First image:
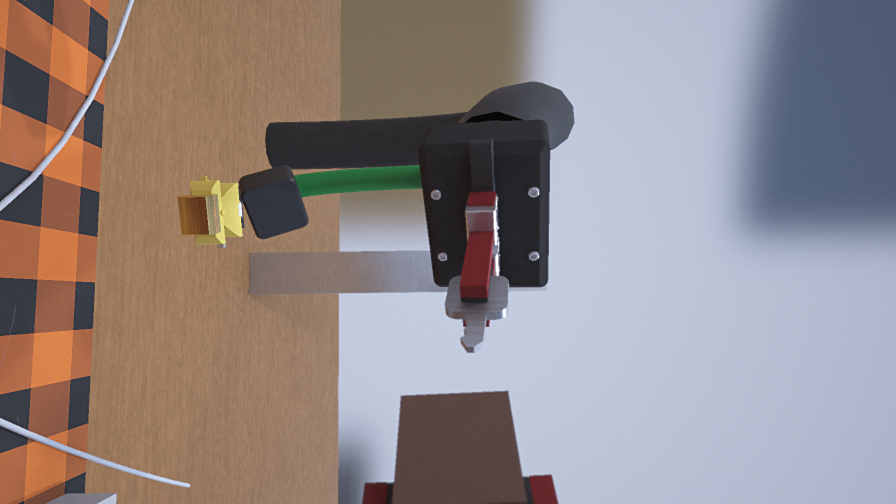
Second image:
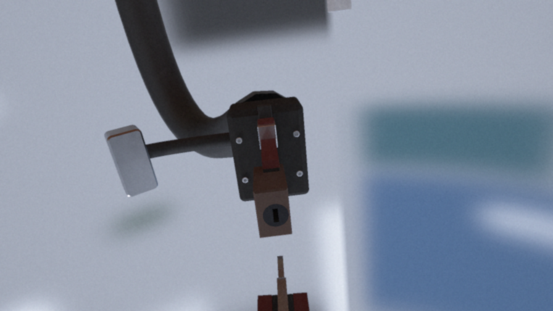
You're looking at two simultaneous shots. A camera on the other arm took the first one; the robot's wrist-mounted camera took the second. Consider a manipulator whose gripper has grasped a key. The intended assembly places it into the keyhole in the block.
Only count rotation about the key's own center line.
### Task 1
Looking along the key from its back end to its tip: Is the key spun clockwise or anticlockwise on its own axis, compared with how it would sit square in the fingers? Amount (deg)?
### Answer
0°

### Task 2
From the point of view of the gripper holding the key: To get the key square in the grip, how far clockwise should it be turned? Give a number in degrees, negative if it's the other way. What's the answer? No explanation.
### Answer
0
